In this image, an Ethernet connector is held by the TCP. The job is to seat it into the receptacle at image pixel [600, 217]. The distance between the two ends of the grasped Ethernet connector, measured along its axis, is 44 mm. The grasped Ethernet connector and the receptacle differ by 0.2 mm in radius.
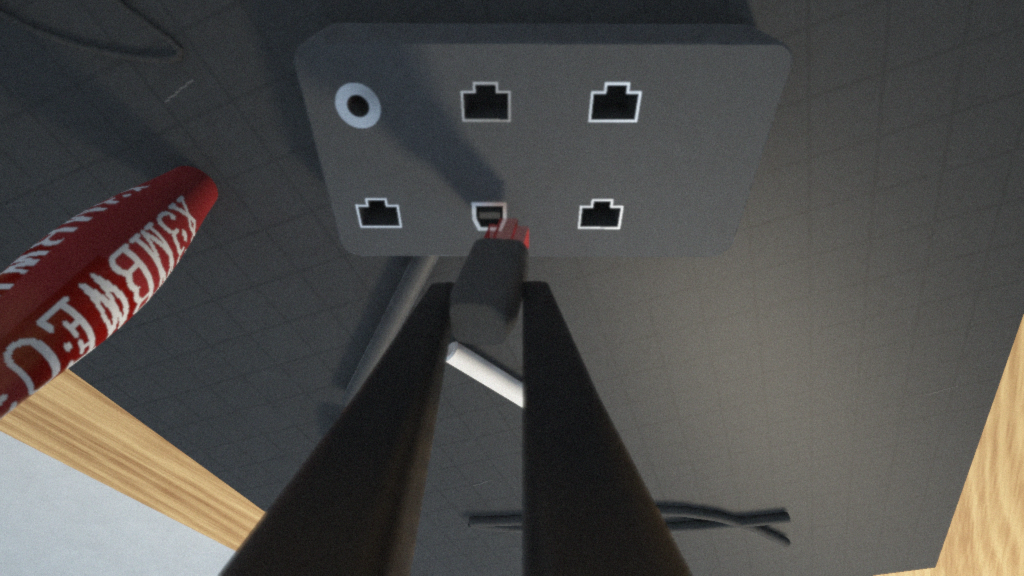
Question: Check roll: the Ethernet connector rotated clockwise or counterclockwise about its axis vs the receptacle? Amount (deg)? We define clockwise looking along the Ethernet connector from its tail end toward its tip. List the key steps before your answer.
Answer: Across its tip, its midline runs from (490, 234) to (528, 235)
Matched to the receptacle, that would run from (490, 233) to (528, 236)
So it's rolled about 2° counterclockwise
Final answer: 2° counterclockwise
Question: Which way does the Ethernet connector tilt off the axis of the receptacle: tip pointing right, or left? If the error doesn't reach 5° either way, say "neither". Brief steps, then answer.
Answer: Tip at (509, 235)
30 mm back along its center line: (490, 289)
If it were straight, that would be at (507, 299)
The difference has a component of 15.4 px left
At about 4.02 px/mm, that's 15.4 / 4.02 = 3.8 mm
Its tail end leans asin(3.8 / 30) = 7° that way, so its tip points right
Final answer: right
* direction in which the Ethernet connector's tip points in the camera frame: [0.15, -0.54, 0.83]
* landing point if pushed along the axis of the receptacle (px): (509, 221)
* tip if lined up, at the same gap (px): (603, 231)
